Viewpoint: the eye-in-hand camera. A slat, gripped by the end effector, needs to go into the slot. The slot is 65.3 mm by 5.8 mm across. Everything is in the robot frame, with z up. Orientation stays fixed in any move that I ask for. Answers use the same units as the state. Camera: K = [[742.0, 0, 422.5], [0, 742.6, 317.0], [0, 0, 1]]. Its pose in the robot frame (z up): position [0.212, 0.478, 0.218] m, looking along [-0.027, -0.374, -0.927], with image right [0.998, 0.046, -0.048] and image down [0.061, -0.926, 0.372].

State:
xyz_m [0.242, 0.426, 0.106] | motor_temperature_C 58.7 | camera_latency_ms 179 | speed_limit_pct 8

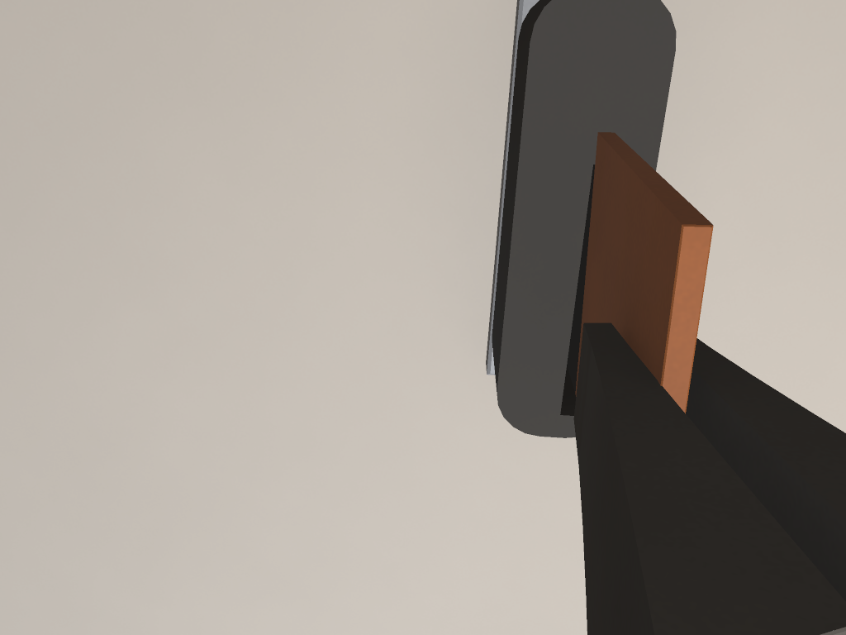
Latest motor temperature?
58.7 C

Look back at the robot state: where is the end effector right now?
[0.242, 0.426, 0.106]

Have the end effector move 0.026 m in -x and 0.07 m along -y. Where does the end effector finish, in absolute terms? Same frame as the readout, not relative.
[0.216, 0.356, 0.106]
